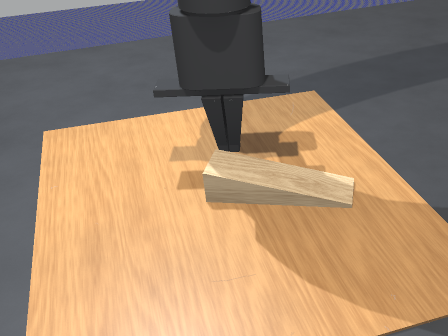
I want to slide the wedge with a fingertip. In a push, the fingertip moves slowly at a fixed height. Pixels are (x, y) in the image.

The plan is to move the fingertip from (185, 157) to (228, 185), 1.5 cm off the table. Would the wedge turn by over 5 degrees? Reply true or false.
true
